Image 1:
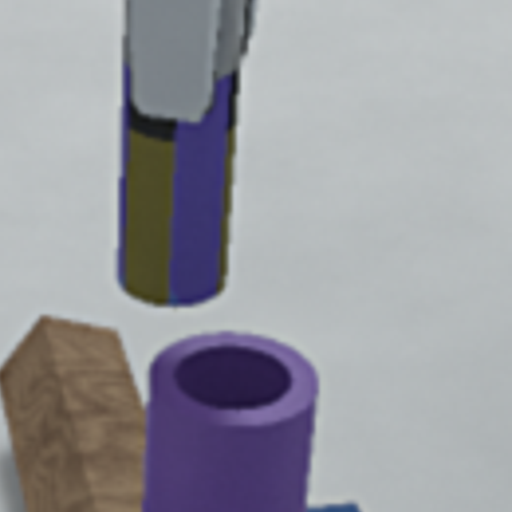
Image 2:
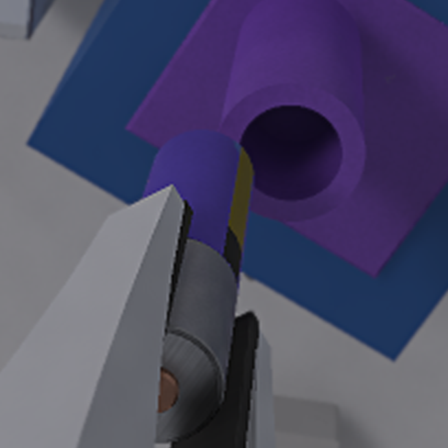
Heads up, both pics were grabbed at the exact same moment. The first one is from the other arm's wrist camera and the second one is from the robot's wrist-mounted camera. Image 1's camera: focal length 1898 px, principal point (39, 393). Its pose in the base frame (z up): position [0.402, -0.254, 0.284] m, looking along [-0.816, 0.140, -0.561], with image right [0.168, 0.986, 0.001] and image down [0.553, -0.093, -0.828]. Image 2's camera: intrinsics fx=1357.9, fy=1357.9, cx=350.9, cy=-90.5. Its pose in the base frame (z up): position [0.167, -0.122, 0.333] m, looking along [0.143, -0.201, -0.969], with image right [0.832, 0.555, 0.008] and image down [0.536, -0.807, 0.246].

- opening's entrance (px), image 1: (233, 377)
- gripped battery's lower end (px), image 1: (171, 281)
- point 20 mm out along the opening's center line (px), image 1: (242, 240)
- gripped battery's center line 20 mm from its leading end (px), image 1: (178, 141)
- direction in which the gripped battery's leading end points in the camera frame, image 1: [0.00, 0.83, 0.56]
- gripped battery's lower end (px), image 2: (202, 175)
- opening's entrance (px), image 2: (290, 153)
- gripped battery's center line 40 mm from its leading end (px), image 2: (167, 333)
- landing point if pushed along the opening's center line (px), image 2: (208, 149)
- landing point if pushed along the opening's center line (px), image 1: (168, 338)
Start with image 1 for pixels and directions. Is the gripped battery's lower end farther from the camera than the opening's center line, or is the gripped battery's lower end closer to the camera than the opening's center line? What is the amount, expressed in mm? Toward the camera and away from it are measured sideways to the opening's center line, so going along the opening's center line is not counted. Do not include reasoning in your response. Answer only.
farther, 8 mm
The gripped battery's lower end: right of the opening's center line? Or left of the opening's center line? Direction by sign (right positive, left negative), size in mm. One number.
-9
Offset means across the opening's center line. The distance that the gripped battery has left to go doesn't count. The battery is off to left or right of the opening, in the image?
Left
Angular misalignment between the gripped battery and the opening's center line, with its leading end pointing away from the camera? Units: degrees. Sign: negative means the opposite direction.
0.0
